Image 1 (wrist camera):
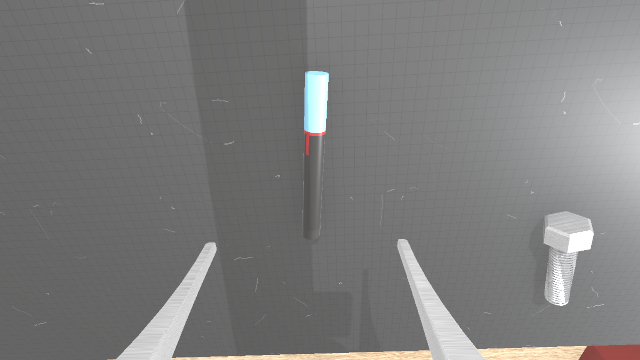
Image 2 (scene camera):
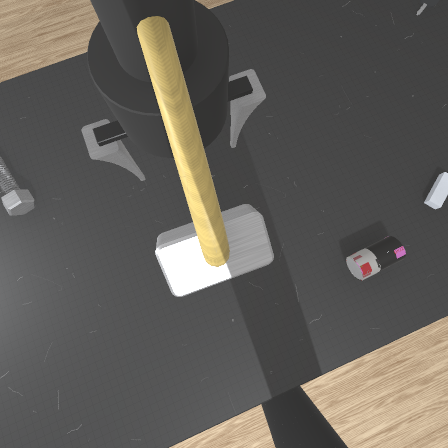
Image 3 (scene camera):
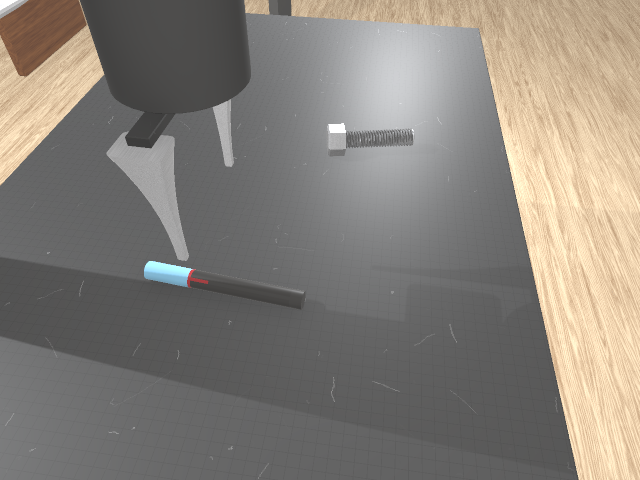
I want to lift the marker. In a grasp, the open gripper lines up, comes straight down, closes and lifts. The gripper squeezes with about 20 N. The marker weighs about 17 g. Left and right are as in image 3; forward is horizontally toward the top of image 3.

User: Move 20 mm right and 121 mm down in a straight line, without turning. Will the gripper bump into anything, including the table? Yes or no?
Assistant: Yes
